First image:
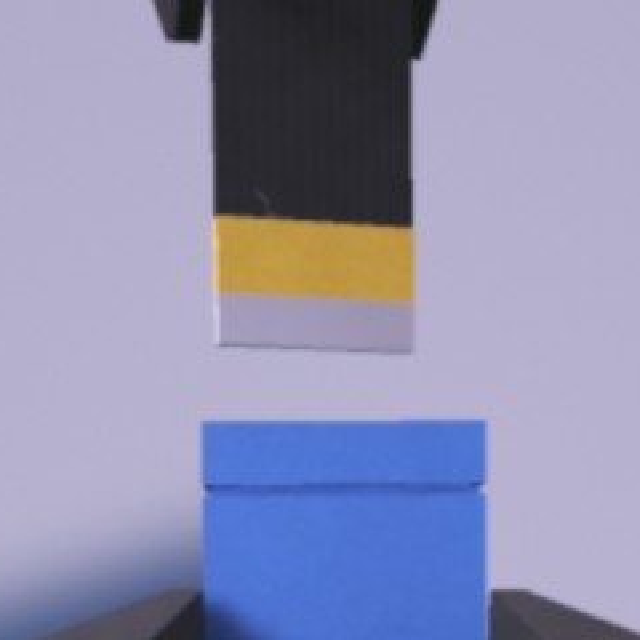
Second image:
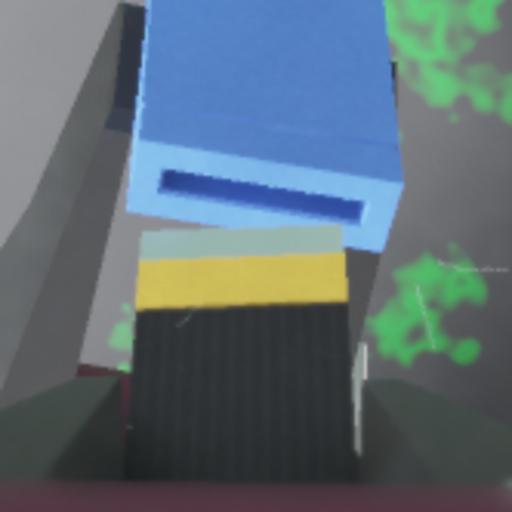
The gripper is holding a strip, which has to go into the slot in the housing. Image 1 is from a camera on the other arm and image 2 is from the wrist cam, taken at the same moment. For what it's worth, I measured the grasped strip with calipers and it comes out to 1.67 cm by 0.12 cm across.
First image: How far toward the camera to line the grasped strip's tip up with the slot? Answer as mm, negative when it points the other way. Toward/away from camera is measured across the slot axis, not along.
0.5
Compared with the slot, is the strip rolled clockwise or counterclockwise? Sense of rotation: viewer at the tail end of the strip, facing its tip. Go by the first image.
Counterclockwise
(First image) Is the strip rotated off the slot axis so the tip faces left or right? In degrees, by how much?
0 degrees
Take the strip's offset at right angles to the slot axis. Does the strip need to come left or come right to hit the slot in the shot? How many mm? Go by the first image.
Right, 2.0 mm
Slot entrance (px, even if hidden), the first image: (342, 426)
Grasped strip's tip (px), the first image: (316, 348)
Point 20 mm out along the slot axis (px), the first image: (339, 175)
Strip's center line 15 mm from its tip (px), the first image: (314, 161)
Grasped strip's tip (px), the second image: (242, 233)
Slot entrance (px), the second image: (263, 197)
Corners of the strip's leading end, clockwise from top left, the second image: (141, 231), (342, 223), (342, 235), (142, 242)
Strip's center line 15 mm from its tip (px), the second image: (241, 350)
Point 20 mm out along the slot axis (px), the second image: (264, 349)
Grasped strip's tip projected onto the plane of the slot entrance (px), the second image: (242, 188)
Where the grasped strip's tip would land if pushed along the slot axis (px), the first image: (317, 427)
